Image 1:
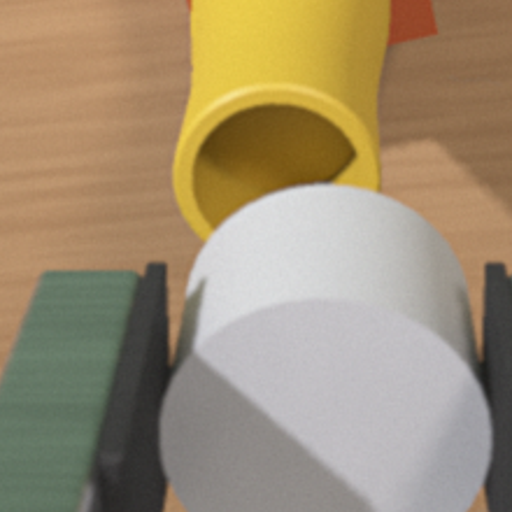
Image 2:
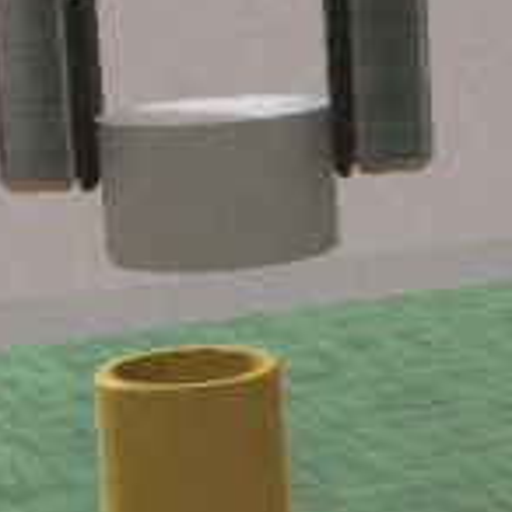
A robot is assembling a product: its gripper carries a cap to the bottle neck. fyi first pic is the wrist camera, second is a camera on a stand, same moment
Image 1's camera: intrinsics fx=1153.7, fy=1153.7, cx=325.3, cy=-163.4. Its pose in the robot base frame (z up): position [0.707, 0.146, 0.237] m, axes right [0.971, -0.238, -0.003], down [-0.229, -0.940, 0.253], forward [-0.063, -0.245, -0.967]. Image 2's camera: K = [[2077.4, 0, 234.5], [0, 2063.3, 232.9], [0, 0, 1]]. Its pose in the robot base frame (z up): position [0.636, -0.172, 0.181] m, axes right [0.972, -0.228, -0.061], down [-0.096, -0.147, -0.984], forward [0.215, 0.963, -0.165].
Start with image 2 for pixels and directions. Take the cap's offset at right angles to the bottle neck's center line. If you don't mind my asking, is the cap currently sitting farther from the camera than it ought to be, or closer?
closer
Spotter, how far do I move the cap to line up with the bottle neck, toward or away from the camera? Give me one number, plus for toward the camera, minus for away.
-5 mm
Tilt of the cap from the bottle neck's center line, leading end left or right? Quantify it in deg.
Right, 1°
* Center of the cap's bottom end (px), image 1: (327, 309)
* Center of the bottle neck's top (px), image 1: (277, 181)
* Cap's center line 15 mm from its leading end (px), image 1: (325, 420)
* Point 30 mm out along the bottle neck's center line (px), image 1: (262, 366)
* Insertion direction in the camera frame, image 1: [0.00, -0.25, 0.97]
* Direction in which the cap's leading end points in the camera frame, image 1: [0.02, -0.25, 0.97]
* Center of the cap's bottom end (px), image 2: (223, 250)
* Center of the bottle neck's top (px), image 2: (186, 366)
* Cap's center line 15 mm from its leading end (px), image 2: (214, 130)
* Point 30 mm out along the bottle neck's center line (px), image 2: (171, 132)
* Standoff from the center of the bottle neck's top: 15 mm
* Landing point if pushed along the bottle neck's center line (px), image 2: (231, 373)
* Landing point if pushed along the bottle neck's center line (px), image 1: (327, 221)
